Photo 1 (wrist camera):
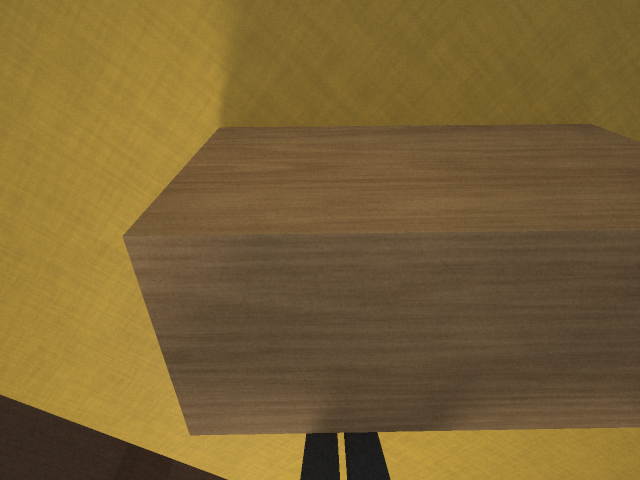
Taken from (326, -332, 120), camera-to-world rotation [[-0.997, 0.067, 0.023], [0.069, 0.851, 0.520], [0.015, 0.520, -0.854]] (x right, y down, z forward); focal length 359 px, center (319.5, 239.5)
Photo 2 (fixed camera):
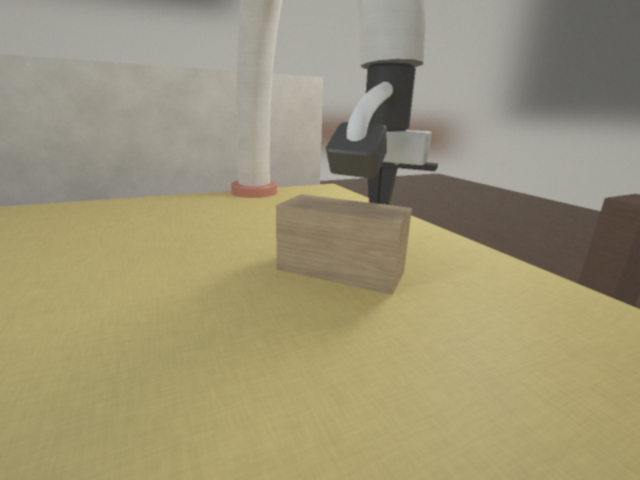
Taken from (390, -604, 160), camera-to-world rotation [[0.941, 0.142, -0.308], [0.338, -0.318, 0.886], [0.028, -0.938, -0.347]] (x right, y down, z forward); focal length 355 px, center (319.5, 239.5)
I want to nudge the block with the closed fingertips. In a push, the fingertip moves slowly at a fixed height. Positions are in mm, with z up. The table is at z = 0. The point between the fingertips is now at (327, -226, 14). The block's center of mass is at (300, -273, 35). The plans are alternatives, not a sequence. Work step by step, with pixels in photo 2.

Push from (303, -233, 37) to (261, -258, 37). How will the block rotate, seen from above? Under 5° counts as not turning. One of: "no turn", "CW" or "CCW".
Center of mass: (342, 239)
Path: (355, 227) to (311, 228)
Looking along the push, its line passes 33 mm right of the center of mass.
Pushing on the right turns it counterclockwise.
Answer: CCW

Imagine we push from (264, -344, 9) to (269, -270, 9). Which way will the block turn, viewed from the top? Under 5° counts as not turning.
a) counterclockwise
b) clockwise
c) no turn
Center of mass: (342, 239)
Path: (280, 286) to (314, 257)
Looking along the push, its line passes 31 mm left of the center of mass.
Pushing on the left turns it clockwise.
Answer: b
